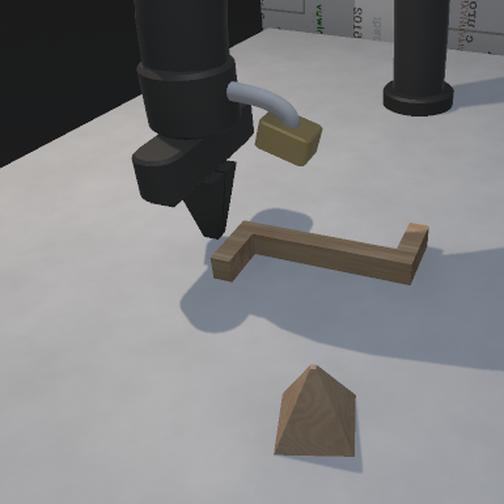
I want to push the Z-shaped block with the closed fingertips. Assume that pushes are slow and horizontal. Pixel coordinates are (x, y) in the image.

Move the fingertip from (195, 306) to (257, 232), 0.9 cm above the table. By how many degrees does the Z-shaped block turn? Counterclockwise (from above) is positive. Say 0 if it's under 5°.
-31
